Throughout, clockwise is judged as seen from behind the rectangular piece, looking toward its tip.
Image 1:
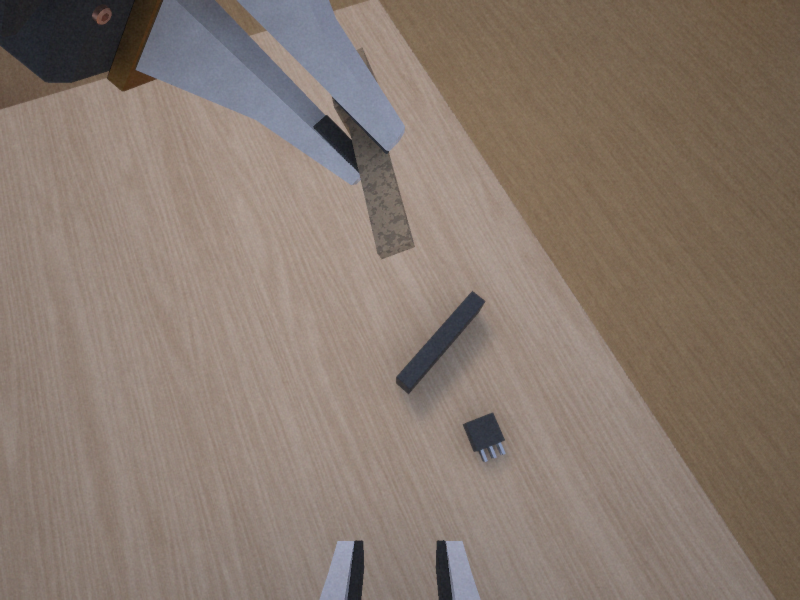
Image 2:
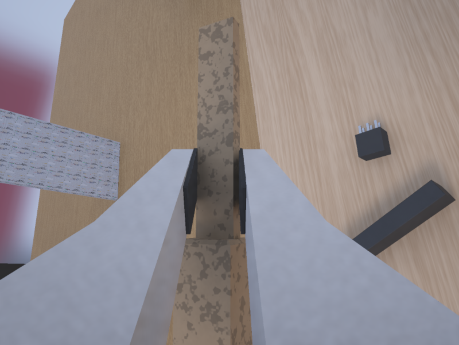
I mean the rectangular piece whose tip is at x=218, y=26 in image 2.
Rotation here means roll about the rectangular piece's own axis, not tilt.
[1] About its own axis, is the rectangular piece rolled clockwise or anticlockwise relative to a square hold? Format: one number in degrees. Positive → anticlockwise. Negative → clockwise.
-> 28
